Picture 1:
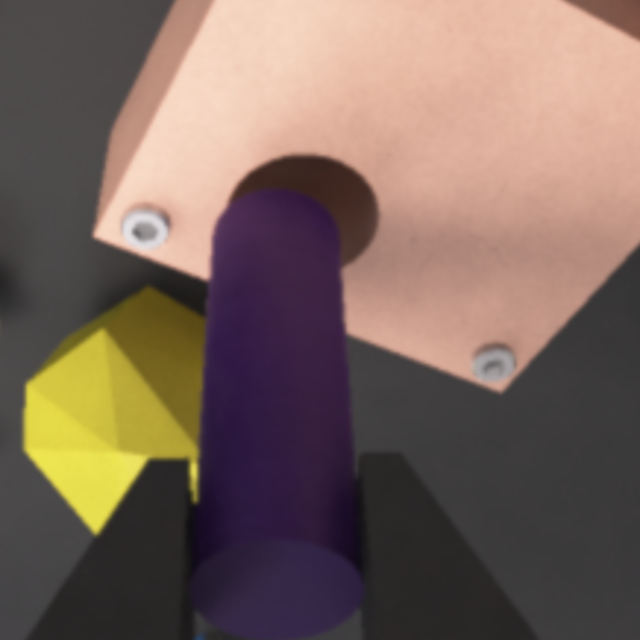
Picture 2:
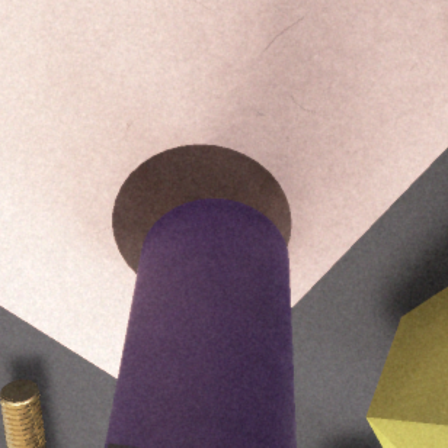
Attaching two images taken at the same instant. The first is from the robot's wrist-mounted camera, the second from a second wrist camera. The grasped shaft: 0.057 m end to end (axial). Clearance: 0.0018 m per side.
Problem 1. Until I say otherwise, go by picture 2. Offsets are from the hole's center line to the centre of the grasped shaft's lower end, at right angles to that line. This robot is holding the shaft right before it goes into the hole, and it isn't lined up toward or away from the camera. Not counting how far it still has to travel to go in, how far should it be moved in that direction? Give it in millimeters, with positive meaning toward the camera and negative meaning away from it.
+3.9 mm

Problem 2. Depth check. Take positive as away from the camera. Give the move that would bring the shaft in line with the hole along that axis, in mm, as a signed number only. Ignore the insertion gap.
-3.9

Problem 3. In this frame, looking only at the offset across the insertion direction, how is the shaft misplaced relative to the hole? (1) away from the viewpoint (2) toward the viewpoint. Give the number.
1

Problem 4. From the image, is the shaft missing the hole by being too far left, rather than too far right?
No

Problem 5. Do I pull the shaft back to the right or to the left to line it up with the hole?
left

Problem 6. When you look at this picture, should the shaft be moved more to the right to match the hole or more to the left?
left
